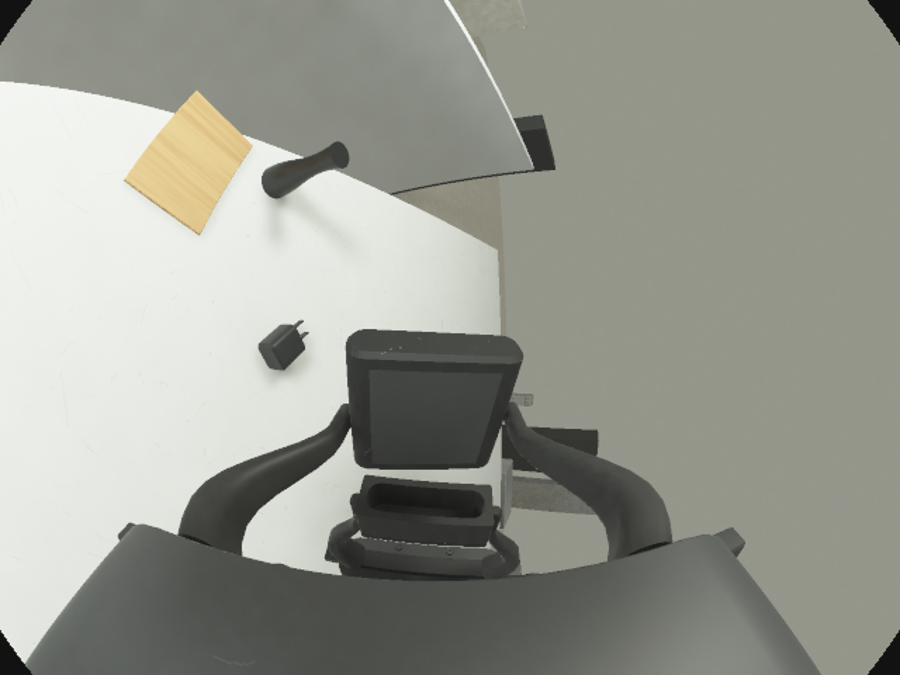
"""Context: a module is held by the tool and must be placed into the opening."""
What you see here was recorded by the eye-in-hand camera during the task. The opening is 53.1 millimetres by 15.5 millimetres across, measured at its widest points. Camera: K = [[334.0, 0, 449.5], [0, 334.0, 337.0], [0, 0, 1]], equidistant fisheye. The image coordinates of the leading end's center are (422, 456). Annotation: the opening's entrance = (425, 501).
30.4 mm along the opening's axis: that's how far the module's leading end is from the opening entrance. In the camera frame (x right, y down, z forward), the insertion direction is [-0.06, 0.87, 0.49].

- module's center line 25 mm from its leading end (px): (428, 411)
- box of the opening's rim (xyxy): [366, 483, 484, 518]
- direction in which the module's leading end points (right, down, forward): [-0.13, 0.84, 0.52]
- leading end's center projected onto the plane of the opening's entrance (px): (422, 499)
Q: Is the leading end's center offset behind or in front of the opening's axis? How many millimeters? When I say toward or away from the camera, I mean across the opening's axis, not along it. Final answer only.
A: 1.1 mm behind
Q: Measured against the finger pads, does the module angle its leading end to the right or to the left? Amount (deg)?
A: 8° left
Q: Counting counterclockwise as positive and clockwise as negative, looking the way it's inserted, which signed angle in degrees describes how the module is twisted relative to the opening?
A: 10°
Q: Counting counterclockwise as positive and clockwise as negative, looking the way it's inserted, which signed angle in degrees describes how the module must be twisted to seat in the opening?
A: -10°
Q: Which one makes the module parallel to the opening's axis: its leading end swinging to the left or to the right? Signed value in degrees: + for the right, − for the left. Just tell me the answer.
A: 4
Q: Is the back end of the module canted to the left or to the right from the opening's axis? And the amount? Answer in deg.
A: 4° right
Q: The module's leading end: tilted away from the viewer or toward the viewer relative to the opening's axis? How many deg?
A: 2° away
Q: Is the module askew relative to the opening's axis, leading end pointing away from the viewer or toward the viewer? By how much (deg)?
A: 2° away
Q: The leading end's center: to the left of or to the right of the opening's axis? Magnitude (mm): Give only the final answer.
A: 1.5 mm left
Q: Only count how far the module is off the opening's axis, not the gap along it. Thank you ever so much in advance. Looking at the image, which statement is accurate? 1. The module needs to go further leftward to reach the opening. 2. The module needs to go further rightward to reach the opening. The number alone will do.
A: 2
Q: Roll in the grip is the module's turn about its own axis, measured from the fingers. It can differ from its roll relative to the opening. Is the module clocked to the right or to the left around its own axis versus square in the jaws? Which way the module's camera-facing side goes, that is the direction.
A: right
